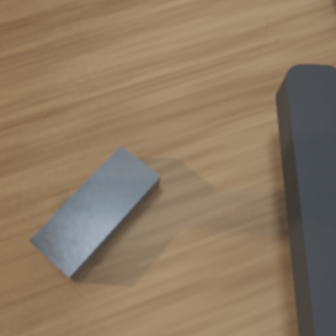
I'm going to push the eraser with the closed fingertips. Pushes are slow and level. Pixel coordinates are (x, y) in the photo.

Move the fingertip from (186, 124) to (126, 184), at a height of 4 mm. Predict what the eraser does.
It slides along with almost no turn.
